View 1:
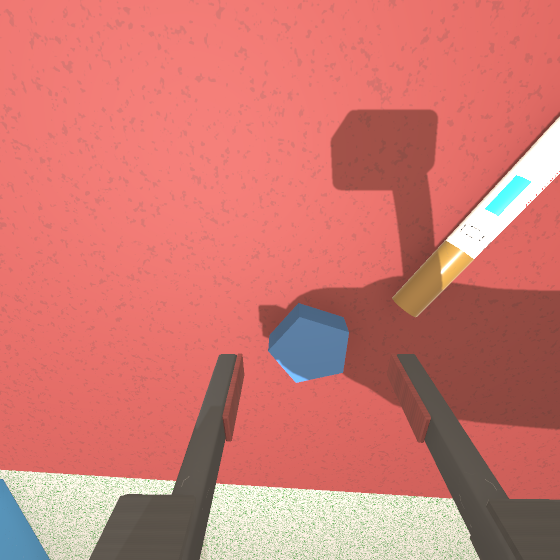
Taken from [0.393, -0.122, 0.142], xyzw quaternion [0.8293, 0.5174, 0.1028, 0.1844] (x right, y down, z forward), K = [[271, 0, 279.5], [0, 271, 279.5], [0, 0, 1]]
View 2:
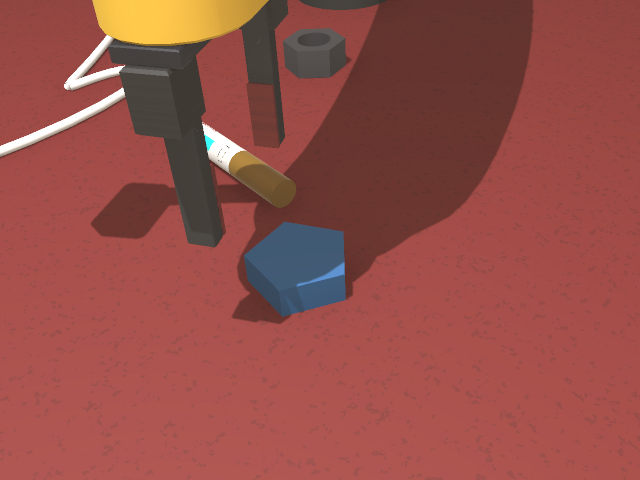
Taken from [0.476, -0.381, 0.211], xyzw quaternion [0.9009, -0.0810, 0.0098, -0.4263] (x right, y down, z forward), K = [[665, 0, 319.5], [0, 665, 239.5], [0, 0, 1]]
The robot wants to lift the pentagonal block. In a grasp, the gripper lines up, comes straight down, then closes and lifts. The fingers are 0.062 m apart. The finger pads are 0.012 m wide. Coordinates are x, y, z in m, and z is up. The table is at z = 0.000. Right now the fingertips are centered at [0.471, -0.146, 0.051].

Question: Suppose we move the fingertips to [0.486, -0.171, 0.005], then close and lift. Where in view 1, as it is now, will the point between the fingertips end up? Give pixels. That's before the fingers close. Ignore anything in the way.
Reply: [280, 343]

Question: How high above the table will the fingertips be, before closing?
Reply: 0.005 m

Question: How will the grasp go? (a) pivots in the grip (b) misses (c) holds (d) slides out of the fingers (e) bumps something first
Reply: e

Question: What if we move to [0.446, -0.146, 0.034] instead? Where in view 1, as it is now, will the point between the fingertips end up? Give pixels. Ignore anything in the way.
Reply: [289, 299]

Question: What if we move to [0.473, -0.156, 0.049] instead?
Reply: [295, 370]
